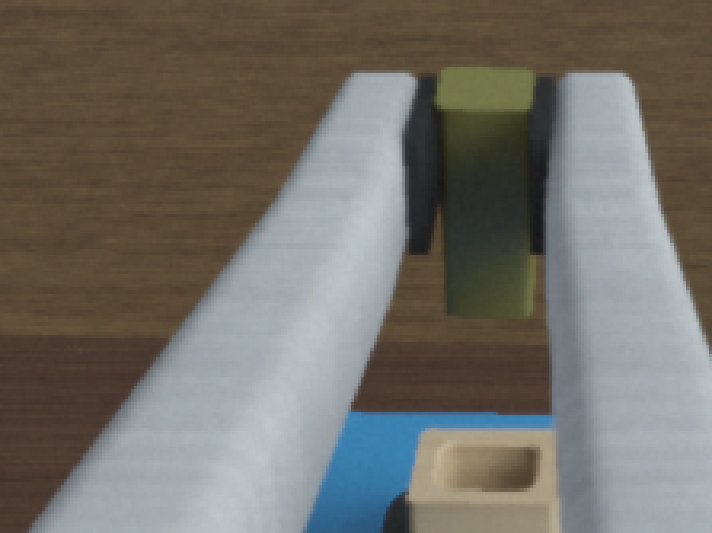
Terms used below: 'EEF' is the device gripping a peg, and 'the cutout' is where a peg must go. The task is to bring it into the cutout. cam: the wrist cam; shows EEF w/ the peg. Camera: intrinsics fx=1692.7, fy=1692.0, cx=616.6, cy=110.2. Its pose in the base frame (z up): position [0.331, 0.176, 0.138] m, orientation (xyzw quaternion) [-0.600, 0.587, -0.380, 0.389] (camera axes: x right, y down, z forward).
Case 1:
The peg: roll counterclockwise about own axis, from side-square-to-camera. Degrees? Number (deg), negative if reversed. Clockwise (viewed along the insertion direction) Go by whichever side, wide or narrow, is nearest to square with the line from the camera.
-5
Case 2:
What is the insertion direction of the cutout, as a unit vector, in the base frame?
[0.00, 0.00, -1.00]
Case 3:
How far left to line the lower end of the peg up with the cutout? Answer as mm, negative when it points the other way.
1
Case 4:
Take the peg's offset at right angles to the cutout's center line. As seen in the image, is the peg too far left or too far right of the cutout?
Too far right
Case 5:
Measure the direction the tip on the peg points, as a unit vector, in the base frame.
[0.22, 0.03, -0.97]
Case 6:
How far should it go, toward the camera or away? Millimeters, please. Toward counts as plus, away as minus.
+6 mm
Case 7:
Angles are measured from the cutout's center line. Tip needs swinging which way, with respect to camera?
Toward the camera.
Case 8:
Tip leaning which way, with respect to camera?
Away from the camera.
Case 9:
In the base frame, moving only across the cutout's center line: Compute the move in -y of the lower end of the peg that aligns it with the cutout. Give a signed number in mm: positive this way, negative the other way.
0
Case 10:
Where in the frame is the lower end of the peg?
(490, 295)
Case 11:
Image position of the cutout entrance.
(487, 465)
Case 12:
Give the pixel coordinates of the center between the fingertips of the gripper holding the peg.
(489, 130)
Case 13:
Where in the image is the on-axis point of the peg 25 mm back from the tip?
(485, 102)
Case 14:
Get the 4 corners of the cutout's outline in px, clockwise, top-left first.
(442, 442), (538, 443), (533, 489), (433, 487)
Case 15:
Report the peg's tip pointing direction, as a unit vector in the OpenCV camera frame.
[-0.03, 0.80, 0.60]
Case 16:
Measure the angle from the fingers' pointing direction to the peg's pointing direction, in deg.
75°
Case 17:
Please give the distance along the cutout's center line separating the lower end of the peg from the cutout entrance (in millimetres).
17 mm
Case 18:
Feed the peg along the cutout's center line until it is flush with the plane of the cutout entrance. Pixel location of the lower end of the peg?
(495, 431)
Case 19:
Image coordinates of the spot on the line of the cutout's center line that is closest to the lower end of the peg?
(481, 325)
